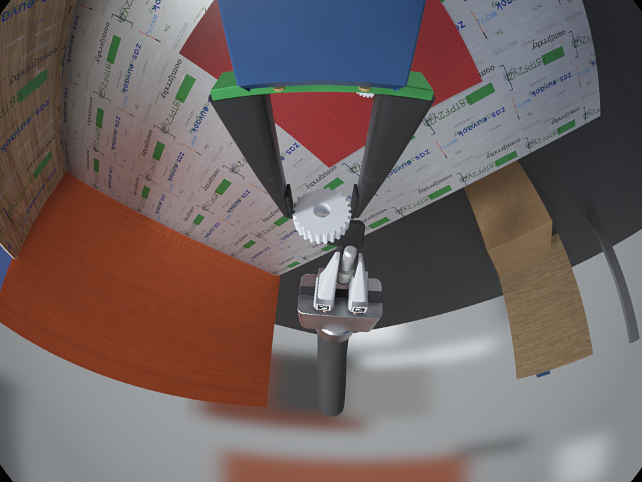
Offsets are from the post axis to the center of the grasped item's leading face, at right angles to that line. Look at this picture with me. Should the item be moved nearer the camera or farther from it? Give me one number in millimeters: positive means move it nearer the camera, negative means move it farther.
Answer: +22.4 mm
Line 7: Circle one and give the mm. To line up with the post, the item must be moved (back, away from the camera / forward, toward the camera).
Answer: Forward, toward the camera, 22.4 mm
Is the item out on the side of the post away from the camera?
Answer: Yes
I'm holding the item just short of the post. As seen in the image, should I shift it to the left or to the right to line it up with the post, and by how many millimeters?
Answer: To the right, 26.4 mm
